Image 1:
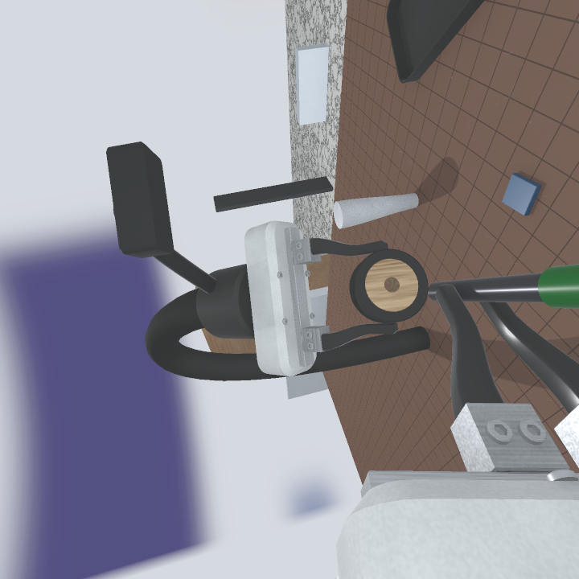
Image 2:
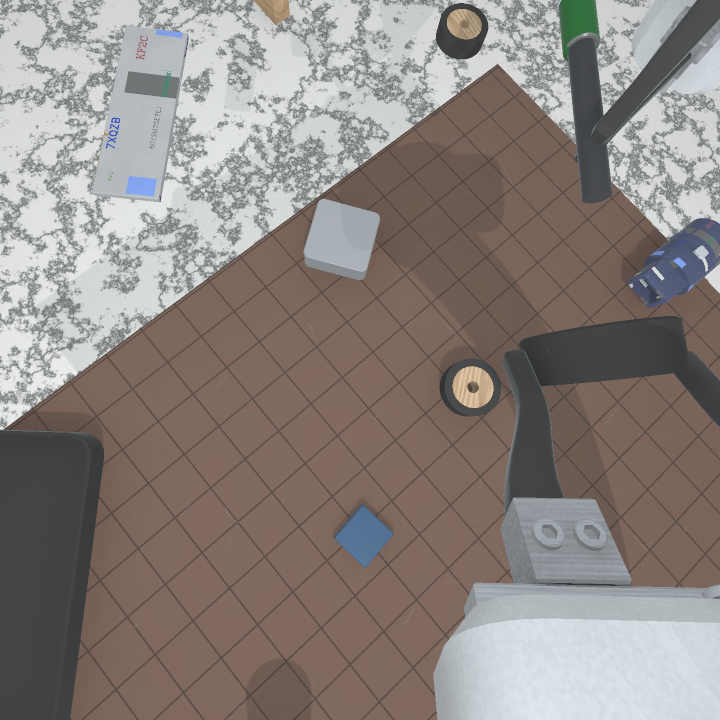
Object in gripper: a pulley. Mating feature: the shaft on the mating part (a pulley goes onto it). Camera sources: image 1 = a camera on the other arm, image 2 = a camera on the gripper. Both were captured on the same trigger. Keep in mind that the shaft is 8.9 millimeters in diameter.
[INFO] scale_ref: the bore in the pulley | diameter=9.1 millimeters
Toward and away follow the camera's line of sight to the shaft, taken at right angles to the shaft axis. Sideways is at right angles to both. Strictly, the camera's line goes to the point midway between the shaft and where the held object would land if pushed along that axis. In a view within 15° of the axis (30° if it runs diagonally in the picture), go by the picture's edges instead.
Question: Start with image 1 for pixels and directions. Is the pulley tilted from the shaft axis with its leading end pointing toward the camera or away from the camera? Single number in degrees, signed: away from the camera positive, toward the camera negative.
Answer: -6.2
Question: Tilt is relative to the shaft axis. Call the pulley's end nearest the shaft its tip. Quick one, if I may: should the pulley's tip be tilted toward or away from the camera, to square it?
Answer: Away
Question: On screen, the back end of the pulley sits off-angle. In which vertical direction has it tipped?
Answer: Down
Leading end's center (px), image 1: (391,284)
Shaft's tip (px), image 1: (436,291)
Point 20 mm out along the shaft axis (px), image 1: (414,292)
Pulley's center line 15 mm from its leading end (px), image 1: (383,288)
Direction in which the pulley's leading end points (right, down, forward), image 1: [0.02, -0.15, -0.99]
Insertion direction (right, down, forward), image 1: [0.13, -0.04, -0.99]
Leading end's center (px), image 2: (593,330)
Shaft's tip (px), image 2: (596,196)
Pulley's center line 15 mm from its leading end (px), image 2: (601,377)
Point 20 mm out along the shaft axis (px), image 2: (602,253)
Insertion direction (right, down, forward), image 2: [0.01, -0.98, 0.18]
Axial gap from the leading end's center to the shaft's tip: 45 mm
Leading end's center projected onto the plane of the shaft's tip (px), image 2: (580,197)
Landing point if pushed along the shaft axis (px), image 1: (436,280)
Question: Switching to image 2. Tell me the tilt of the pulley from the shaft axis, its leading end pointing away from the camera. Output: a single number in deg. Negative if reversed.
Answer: -8.6
